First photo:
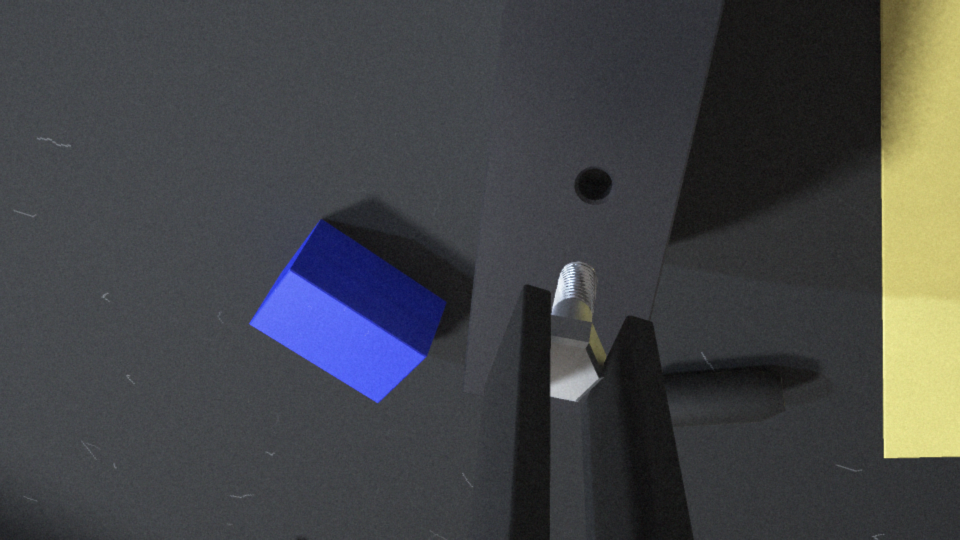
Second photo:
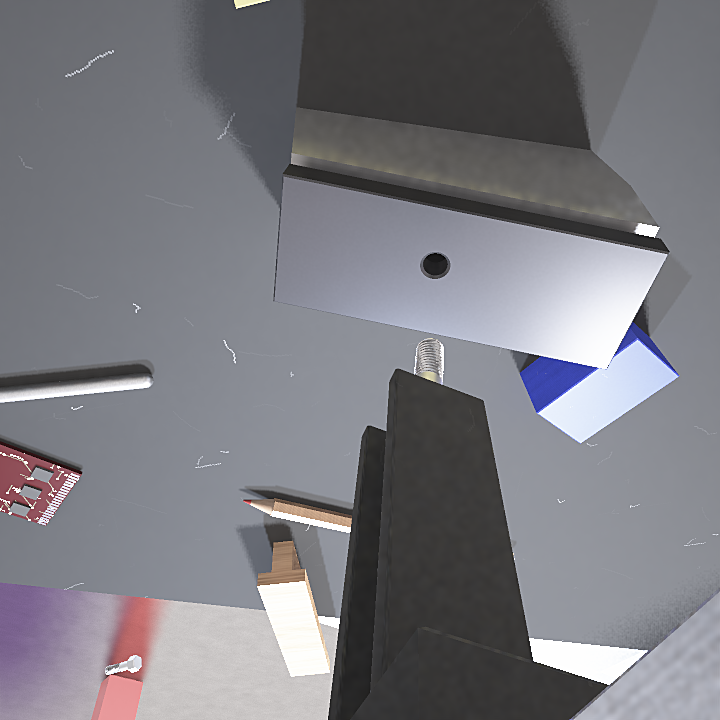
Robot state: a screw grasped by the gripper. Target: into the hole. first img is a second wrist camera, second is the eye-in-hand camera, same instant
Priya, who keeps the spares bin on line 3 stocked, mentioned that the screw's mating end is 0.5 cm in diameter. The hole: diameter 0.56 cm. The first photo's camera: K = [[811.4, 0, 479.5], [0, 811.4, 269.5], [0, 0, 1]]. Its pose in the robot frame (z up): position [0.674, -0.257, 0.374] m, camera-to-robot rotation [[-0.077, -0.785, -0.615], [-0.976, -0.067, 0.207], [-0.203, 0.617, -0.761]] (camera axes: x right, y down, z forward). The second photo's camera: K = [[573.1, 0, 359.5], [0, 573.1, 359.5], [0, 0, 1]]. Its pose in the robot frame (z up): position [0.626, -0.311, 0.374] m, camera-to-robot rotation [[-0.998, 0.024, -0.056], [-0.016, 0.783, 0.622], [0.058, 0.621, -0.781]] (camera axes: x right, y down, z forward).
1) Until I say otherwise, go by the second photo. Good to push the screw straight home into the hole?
Yes. It's lined up and straight, so guide it straight in.
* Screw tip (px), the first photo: (578, 277)
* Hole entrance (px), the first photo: (594, 185)
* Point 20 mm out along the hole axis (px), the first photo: (585, 237)
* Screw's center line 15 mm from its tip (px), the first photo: (567, 338)
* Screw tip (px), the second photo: (430, 348)
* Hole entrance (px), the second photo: (435, 265)
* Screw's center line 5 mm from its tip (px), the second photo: (429, 365)
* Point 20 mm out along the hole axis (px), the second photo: (432, 312)
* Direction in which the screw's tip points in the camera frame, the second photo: [0.14, -0.59, 0.79]
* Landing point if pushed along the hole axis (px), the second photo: (435, 265)
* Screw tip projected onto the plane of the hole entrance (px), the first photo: (594, 185)
